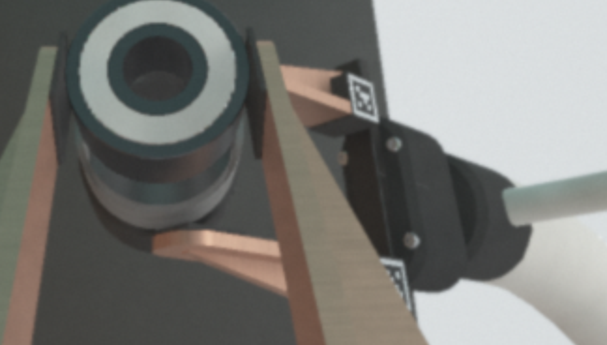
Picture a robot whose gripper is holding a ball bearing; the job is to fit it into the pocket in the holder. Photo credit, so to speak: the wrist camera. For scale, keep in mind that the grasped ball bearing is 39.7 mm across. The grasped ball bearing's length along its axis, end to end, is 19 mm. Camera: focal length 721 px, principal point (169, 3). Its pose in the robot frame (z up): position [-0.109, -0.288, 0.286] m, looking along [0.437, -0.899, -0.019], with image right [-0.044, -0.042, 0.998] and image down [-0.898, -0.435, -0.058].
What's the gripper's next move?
It's lined up and straight, so guide it straight in.
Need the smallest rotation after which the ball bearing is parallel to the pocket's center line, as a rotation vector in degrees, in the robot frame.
[0, 0, 0]
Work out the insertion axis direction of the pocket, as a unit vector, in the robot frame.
[-0.04, -1.00, -0.05]
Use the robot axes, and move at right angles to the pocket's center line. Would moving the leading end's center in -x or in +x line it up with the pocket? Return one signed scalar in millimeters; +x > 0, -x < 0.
-0.1
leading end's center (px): (158, 100)
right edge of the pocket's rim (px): (236, 125)
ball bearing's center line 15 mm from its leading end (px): (157, 75)
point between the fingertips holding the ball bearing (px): (157, 62)
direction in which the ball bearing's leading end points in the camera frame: [0.00, 0.48, 0.88]
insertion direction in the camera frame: [0.00, 0.48, 0.88]
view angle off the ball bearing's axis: 21°
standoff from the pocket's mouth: 19.4 mm
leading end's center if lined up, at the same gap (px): (158, 100)
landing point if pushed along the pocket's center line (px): (159, 127)
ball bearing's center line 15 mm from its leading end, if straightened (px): (157, 75)
